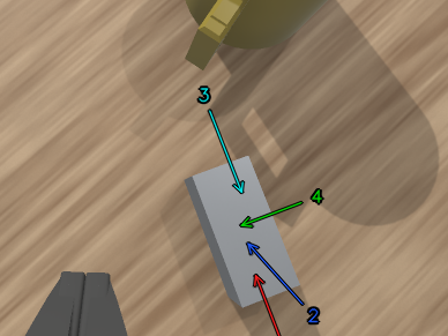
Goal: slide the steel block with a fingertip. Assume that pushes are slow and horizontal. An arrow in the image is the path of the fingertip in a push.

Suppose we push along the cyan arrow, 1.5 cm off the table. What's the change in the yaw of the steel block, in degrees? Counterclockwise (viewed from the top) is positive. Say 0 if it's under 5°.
-23
